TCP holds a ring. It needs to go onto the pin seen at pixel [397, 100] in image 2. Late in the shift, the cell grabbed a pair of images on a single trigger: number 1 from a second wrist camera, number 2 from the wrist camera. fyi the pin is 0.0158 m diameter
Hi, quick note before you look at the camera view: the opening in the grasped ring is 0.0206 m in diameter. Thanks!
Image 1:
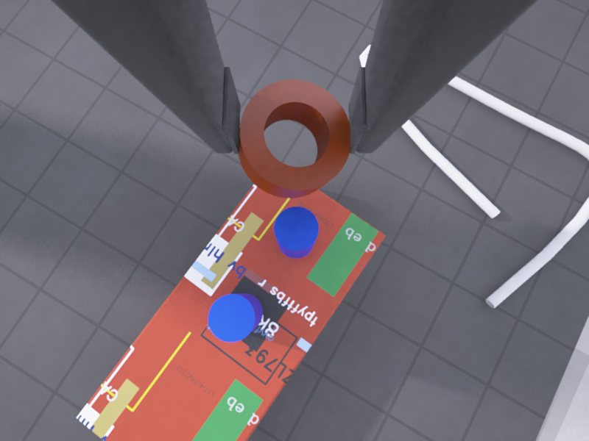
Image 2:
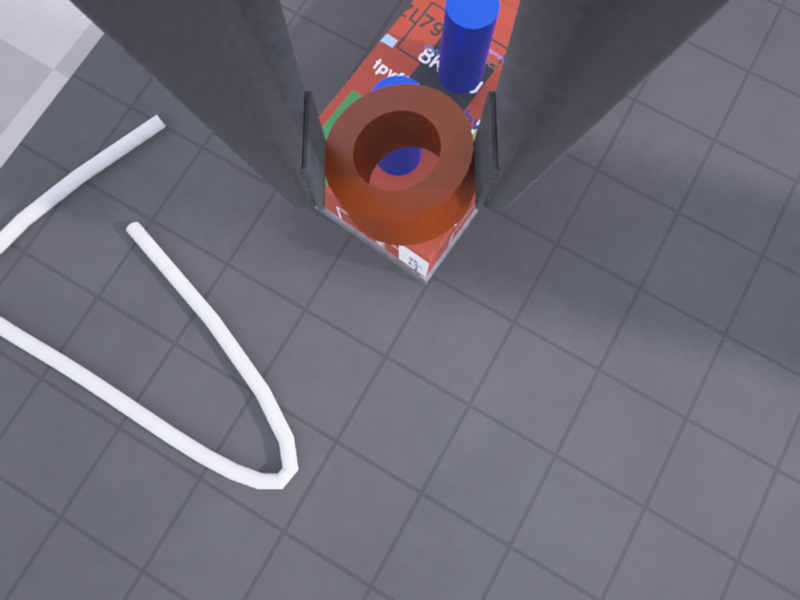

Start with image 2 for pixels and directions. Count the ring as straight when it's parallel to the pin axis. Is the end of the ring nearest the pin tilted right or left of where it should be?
right
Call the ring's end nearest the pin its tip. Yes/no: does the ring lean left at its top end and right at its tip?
yes
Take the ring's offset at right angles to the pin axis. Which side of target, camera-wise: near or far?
Near.
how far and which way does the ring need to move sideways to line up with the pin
3.0 mm left
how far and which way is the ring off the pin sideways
3.0 mm right
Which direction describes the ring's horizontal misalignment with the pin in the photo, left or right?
Right
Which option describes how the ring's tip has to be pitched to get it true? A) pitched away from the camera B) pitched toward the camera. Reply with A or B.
A
